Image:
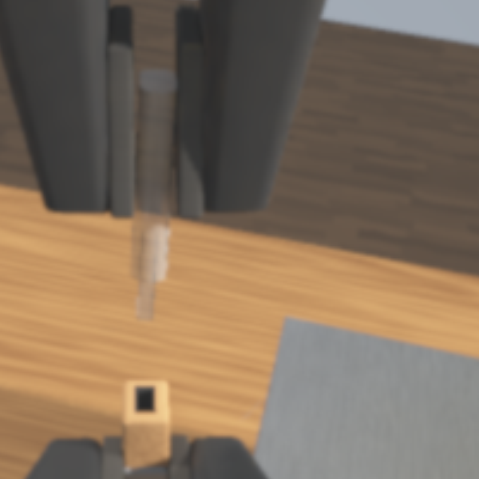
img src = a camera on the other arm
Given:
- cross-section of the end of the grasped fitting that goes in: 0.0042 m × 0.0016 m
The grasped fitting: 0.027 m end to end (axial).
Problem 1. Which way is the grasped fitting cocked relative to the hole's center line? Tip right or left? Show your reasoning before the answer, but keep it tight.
Tip at (145, 310)
20 mm back along its center line: (155, 142)
If it were straight, that would be at (143, 140)
The difference has a component of 11.5 px right
At about 9.97 px/mm, that's 11.5 / 9.97 = 1.2 mm
Its tail end leans asin(1.2 / 20) = 3° that way, so its tip points left
=> Left
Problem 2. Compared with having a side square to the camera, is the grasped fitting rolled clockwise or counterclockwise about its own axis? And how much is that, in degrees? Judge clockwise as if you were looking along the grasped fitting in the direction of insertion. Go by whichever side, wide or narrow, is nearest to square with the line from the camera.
Counterclockwise, 2°
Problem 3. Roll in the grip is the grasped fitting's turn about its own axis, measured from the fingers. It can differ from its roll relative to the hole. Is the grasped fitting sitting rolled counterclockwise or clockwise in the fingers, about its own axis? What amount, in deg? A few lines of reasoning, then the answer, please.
Across its tip, its midline runs from (138, 310) to (152, 311)
Square in the fingers, that would run from (138, 310) to (152, 311)
So it's rolled about 0°
=> 0°
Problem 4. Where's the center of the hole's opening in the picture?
(145, 399)
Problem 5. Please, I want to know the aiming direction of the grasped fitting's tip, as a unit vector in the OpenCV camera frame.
[-0.05, 0.87, 0.50]
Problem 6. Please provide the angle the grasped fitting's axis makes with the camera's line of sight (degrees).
57°
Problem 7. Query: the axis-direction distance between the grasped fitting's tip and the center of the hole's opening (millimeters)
10.4 mm
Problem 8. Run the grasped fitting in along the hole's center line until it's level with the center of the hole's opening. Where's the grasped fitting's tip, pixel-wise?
(145, 388)
